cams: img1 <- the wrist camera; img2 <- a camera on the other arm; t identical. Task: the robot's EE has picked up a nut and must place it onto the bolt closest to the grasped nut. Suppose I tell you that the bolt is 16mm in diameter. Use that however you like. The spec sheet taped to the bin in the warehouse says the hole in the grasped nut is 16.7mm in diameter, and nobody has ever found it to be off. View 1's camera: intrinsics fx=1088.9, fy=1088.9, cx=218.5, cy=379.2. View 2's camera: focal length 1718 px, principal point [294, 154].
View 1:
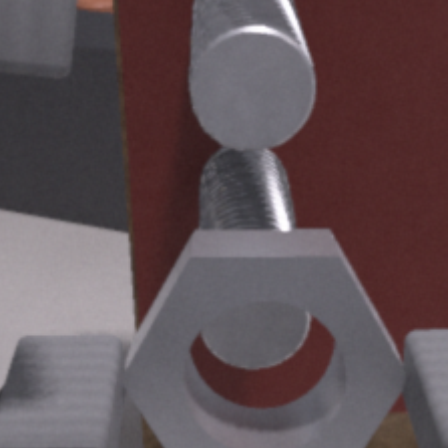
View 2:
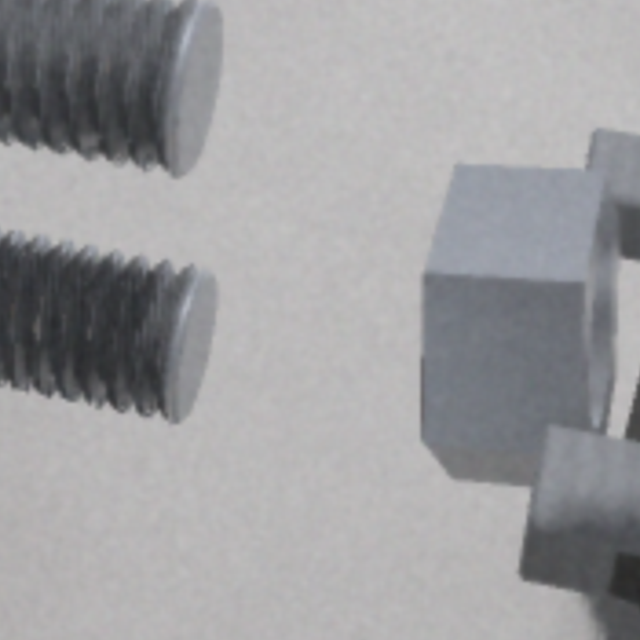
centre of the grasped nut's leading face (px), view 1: [261, 340]
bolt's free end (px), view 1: [254, 321]
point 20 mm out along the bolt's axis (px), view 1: [260, 398]
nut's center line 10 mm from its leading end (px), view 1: [263, 368]
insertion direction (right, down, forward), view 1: [-0.01, -0.51, 0.86]
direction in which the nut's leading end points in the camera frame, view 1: [0.02, -0.33, 0.94]
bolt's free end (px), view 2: [197, 347]
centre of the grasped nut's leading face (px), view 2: [451, 323]
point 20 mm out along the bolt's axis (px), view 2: [399, 389]
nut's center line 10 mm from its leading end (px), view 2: [561, 331]
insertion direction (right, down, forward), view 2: [-0.97, -0.18, 0.15]
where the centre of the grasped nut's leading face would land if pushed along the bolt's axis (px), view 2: [198, 272]
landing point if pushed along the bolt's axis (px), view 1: [254, 253]
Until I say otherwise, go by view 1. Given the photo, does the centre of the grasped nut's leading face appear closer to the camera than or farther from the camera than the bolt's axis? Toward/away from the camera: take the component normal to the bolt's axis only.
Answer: closer
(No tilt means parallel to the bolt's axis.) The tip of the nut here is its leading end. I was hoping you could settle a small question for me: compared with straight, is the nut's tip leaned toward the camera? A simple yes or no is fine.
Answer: No
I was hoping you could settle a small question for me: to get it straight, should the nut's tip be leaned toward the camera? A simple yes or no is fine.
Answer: Yes
